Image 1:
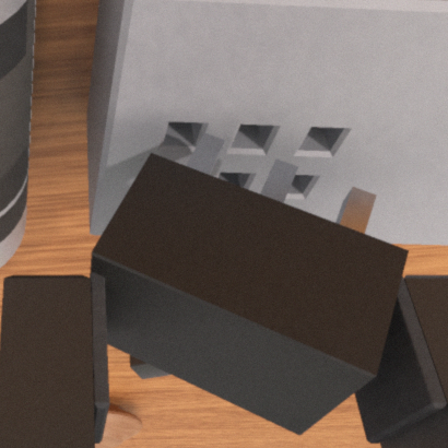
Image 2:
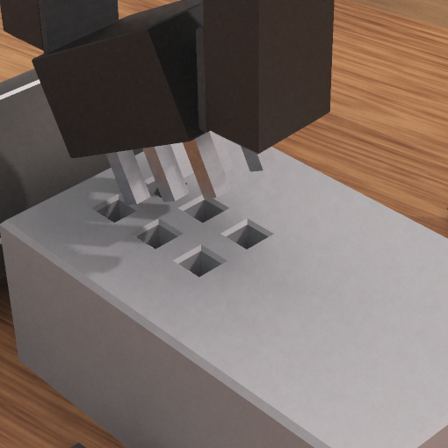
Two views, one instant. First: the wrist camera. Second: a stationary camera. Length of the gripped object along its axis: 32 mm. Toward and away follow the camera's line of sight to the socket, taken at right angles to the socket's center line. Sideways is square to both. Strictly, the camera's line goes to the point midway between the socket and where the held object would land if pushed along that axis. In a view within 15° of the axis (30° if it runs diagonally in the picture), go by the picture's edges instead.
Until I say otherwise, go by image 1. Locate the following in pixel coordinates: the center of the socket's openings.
(241, 163)
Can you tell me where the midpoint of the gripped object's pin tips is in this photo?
(271, 194)
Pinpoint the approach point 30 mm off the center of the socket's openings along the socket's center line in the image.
(272, 314)
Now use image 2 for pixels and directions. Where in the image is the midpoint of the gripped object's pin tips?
(199, 184)
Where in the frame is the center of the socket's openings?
(180, 220)
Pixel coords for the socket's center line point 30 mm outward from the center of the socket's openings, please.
(174, 82)
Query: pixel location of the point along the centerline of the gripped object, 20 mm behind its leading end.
(161, 84)
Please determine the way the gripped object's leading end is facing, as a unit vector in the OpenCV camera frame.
[0.36, 0.90, 0.24]
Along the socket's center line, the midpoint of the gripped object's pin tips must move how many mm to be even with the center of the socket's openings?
9 mm
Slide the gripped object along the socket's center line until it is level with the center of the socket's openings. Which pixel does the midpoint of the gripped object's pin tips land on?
(200, 222)
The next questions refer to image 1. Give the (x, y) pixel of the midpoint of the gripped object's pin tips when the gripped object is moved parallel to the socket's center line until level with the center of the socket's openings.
(263, 155)
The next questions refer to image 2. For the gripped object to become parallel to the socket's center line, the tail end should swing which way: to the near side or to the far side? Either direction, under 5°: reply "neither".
Near side
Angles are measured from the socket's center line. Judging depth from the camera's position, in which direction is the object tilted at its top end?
Away from the camera's position
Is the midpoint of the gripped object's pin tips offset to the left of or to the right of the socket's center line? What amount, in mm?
Right, 4 mm
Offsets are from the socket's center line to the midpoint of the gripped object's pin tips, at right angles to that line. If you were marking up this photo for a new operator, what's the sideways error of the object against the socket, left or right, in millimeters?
Right, 4 mm
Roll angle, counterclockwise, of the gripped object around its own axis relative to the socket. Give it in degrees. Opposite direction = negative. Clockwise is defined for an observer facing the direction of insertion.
3
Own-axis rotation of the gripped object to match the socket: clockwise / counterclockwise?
Clockwise
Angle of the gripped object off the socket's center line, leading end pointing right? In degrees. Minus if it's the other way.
18
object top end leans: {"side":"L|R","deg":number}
{"side":"L","deg":18}
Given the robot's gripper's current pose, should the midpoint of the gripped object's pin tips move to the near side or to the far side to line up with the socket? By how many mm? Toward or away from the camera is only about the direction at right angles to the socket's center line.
Far side, 1 mm
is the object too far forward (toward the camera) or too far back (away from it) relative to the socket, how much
too far forward, 1 mm
